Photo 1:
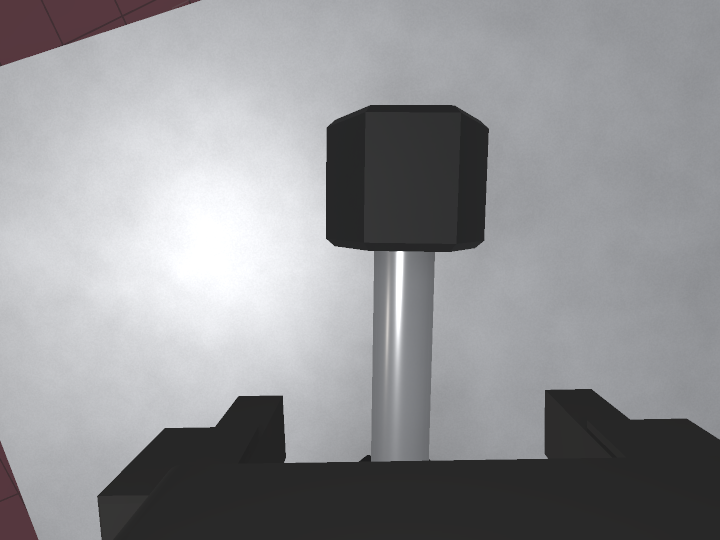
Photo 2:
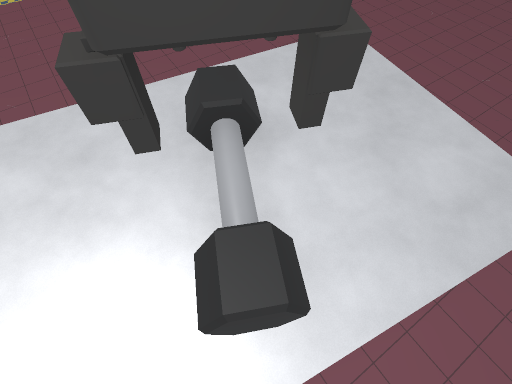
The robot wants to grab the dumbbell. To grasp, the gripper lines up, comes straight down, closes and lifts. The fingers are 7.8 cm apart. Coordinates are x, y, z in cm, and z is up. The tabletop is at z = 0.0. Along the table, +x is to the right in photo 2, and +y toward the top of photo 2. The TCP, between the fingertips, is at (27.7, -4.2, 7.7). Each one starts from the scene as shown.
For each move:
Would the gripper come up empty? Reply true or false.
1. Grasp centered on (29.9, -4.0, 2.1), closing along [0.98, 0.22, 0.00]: false
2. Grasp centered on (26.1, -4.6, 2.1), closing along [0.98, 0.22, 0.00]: false
